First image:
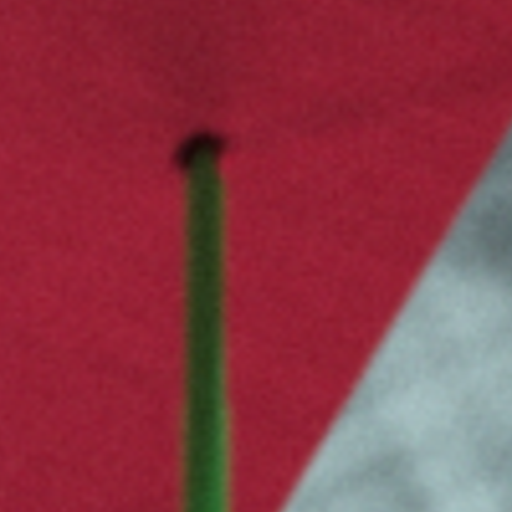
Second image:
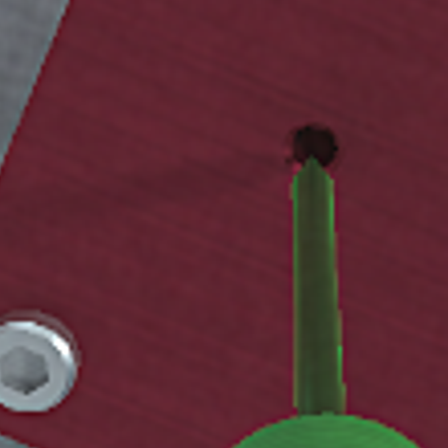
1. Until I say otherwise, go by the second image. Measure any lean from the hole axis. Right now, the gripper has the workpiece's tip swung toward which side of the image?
Left
